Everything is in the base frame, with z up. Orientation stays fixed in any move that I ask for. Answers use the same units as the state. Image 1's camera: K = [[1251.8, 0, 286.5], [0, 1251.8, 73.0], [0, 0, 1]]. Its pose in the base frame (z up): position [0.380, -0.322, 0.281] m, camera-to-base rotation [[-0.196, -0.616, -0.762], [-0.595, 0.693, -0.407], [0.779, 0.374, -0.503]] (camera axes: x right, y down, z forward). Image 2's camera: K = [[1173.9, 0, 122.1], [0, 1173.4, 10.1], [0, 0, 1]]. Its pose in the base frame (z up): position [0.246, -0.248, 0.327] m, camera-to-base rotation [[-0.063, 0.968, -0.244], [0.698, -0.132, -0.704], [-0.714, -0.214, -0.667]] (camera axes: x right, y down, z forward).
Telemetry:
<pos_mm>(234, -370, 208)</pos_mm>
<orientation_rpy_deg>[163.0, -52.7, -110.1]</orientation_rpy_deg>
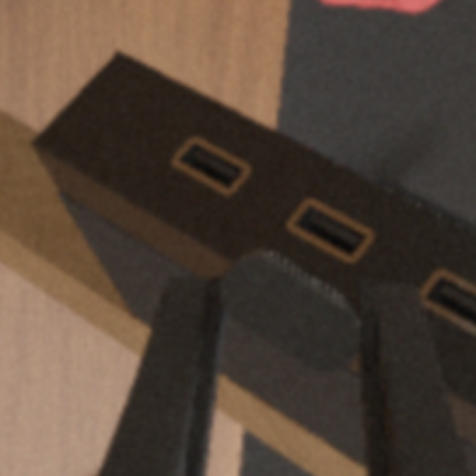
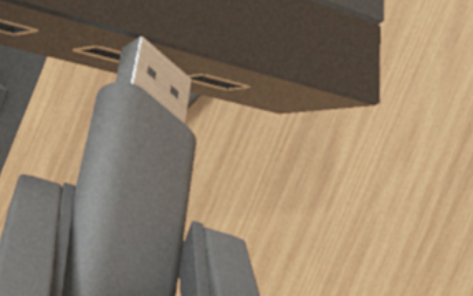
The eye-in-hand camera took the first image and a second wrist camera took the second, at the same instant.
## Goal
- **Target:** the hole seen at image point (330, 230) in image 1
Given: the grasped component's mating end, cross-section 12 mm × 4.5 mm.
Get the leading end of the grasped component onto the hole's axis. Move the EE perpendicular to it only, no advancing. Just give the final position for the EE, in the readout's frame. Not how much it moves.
(234, -384, 205)
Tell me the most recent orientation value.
[163.0, -52.7, -110.1]
